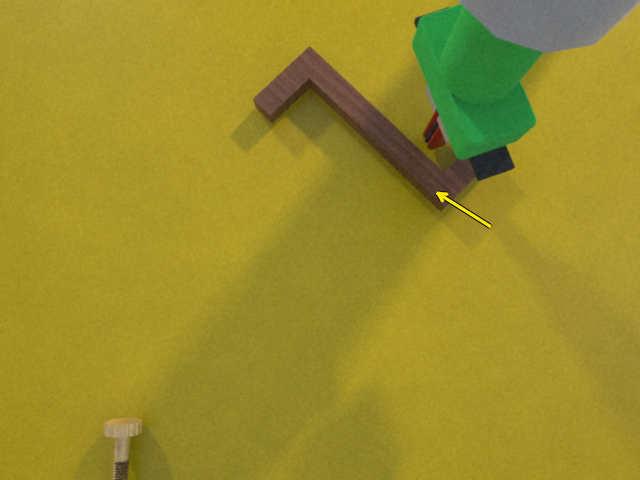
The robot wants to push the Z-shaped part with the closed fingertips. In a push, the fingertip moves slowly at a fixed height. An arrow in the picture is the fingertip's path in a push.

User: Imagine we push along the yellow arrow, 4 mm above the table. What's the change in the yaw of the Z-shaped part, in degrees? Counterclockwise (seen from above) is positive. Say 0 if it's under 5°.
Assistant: 0
